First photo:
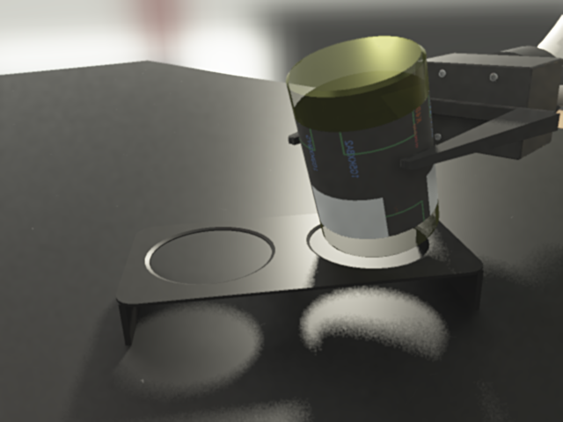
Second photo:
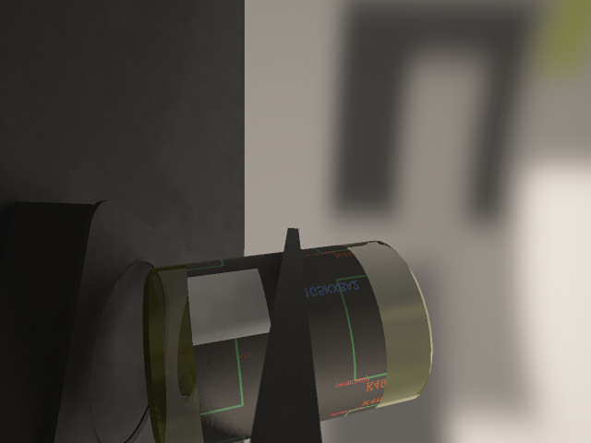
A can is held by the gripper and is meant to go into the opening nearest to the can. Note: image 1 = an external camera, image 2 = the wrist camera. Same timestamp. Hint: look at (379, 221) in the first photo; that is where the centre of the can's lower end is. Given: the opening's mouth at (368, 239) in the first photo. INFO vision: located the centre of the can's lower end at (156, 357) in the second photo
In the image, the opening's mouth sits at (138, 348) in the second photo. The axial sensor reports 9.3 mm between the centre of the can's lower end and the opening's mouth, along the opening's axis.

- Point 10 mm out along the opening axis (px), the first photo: (369, 222)
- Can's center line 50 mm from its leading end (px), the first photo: (366, 144)
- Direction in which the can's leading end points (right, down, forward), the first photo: [0.23, 0.80, 0.56]
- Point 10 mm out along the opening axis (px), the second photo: (164, 349)
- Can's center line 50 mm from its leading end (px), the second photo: (287, 334)
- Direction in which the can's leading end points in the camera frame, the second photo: [-0.96, 0.10, -0.25]
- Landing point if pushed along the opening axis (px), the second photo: (131, 356)
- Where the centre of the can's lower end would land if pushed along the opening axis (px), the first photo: (378, 236)
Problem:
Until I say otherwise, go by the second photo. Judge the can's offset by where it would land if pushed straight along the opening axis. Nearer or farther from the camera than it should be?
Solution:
nearer
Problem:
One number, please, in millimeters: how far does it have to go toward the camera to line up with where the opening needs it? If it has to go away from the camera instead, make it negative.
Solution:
-6.4 mm
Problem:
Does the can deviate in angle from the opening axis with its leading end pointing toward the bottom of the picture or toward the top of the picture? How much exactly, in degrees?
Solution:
Down, 12°
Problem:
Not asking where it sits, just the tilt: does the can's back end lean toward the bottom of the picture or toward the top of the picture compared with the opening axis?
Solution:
Up
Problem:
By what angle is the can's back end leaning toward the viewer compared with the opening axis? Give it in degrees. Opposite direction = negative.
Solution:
-12
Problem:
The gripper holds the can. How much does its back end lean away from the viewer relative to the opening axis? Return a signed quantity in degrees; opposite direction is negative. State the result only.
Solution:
12
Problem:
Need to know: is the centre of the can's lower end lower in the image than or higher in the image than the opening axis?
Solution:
Lower
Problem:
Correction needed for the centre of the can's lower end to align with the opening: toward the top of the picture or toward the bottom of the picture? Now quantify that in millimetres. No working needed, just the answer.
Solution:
Up, 3.1 mm
